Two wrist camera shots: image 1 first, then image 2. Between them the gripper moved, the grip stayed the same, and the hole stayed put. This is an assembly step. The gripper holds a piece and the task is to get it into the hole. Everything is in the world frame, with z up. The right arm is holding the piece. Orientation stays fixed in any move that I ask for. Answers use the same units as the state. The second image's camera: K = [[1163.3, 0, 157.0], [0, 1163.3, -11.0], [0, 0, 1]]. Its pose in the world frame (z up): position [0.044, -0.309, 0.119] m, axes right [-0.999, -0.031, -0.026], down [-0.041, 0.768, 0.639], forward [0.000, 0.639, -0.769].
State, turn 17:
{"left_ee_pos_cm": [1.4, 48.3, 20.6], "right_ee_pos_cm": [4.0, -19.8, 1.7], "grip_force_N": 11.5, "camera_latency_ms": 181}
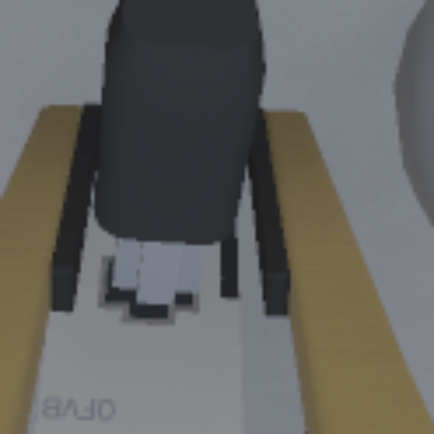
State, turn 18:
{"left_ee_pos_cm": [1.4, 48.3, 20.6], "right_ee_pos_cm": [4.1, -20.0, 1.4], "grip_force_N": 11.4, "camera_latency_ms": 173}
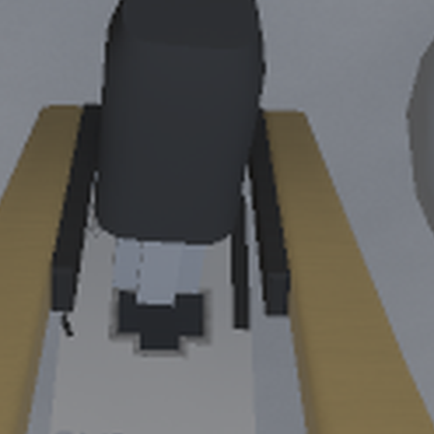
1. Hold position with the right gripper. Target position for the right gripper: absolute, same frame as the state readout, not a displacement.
[4.1, -20.0, 1.4]
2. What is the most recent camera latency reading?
173 ms
